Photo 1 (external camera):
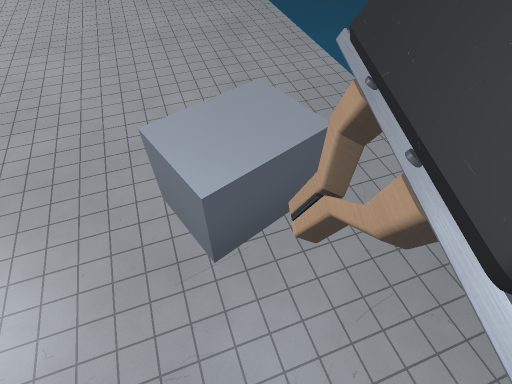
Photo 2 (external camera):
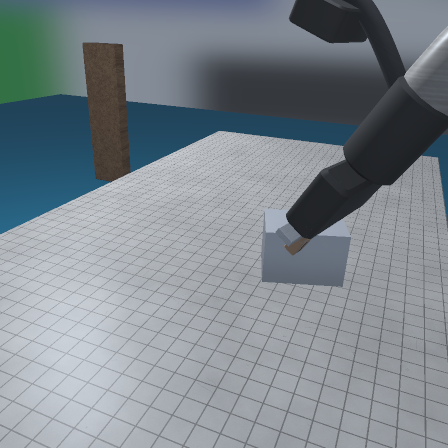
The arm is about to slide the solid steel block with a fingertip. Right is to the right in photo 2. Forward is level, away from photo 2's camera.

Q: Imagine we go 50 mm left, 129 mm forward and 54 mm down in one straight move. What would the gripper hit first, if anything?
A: The solid steel block
